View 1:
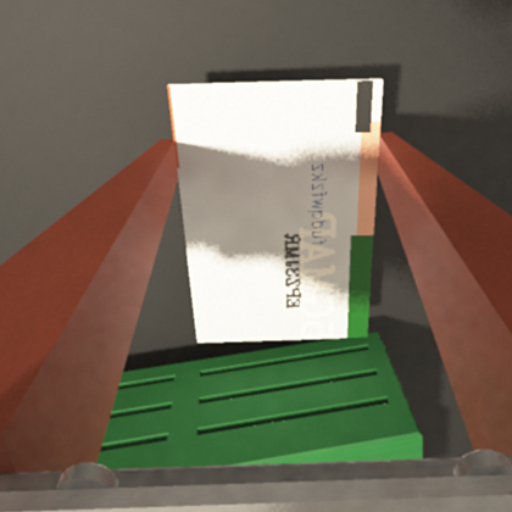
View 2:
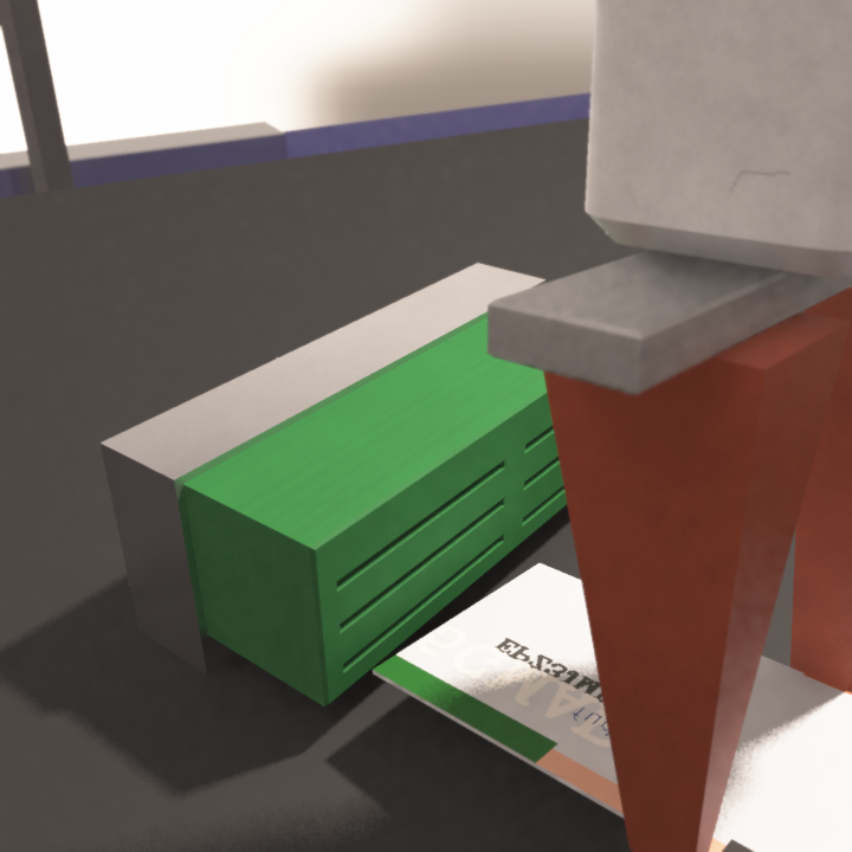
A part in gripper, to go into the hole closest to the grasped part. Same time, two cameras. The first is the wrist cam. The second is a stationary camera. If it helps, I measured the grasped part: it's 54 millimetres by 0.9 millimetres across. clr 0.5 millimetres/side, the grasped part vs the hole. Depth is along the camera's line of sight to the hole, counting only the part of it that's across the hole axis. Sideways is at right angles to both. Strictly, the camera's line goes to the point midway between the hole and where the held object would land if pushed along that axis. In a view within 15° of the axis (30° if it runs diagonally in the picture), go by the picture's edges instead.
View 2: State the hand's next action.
Swing the part's back end 5 deg further from the camera, pivoting on its leading end. Roll it 6 deg anticlockwise, as seen from its back end. Then slide it straight in.
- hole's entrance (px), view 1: (285, 360)
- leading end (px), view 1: (282, 339)
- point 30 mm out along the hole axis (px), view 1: (277, 282)
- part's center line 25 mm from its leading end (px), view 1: (280, 276)
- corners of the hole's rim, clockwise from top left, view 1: (202, 371), (366, 345), (367, 349), (201, 375)
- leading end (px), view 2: (462, 613)
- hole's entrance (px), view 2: (430, 597)
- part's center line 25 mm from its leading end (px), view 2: (559, 660)
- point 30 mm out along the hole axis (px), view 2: (548, 655)
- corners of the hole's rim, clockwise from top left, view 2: (345, 663), (502, 535), (502, 542), (345, 670)
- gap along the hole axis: 8.4 mm
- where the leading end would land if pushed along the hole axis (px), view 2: (431, 597)
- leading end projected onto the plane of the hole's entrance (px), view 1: (284, 359)
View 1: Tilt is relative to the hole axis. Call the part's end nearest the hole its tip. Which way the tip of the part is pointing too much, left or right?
It points too much to the left.
